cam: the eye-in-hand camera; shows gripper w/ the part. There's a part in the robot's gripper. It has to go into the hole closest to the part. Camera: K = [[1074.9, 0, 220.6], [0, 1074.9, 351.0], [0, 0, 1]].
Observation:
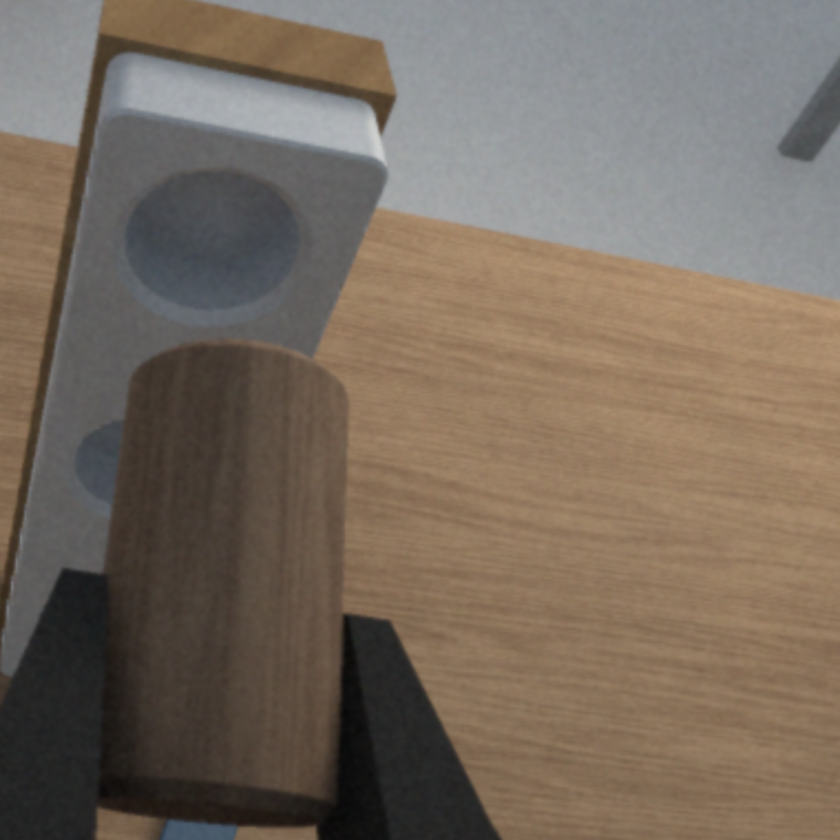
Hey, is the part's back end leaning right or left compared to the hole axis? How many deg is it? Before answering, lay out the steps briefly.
Tip at (239, 385)
30 mm back along its center line: (219, 622)
If it were straight, that would be at (248, 586)
The difference has a component of 30.3 px left
At about 9.14 px/mm, that's 30.3 / 9.14 = 3.3 mm
Its back end leans asin(3.3 / 30) = 6° that way, so its tip points right
Answer: 6 degrees left
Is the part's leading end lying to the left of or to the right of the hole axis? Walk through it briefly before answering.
Tip at (239, 385), hole at (212, 252)
Gap along the axis ≈ 40.9 mm
Pushed straight in, it lands at (230, 196)
Its miss has a component of 20.0 px right
Scale that way ≈ 6.36 px/mm
Offset = 20.0 / 6.36 = 3.1 mm
Answer: Right
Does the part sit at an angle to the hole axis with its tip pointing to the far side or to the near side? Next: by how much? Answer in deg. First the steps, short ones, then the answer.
If it were straight, the part would be seen about 45° from end-on
It's seen about 64° from end-on
Its back end leans 64 - 45 = 19° to the far side, so its tip points to the near side
Answer: 19 degrees to the near side
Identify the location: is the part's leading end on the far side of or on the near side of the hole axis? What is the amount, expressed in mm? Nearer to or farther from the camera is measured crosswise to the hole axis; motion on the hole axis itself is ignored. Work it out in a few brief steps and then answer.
Tip at (239, 385), hole at (212, 252)
Gap along the axis ≈ 40.9 mm
Pushed straight in, it lands at (230, 196)
Its miss has a component of 55.3 px to the near side
Scale that way ≈ 5.13 px/mm
Offset = 55.3 / 5.13 = 10.8 mm
Answer: 10.8 mm to the near side
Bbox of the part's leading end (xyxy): [144, 338, 335, 425]
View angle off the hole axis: 38 degrees
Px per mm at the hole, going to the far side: 4.9
